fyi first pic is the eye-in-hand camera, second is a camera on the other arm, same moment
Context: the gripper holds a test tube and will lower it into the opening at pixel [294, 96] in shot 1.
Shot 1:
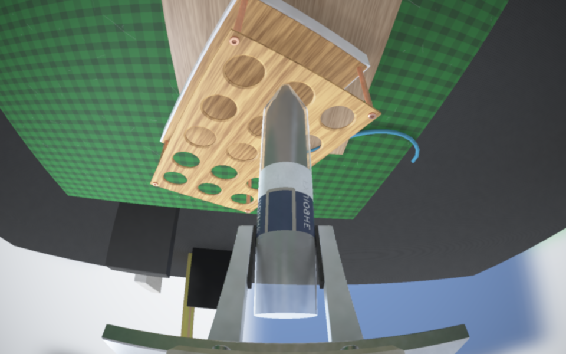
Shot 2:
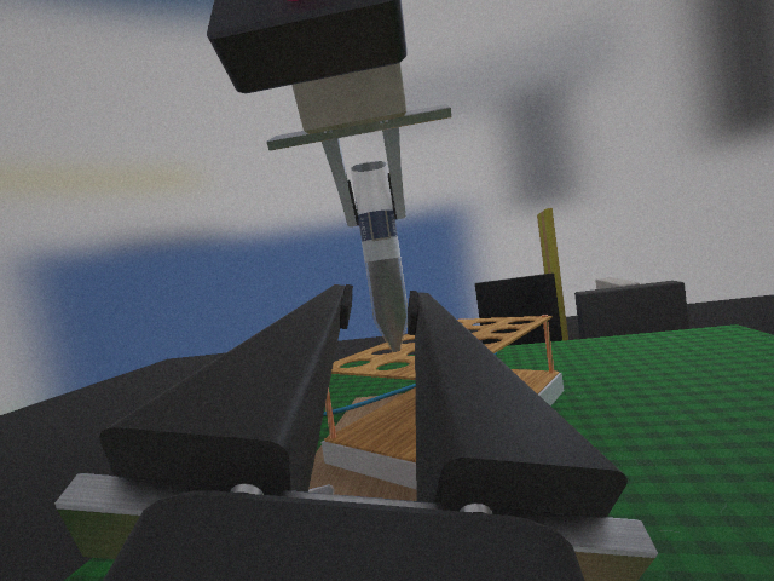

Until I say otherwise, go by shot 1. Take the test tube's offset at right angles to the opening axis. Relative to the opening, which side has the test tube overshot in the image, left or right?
Left

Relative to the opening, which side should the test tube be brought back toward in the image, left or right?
Right

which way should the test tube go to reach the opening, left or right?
right

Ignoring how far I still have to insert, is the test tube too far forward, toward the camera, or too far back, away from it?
It's too far forward.

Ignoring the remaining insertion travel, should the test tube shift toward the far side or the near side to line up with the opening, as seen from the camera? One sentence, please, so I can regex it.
It should shift toward the far side.

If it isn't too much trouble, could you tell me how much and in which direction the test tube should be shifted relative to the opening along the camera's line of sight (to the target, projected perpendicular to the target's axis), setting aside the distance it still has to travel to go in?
21.9 mm away from the camera
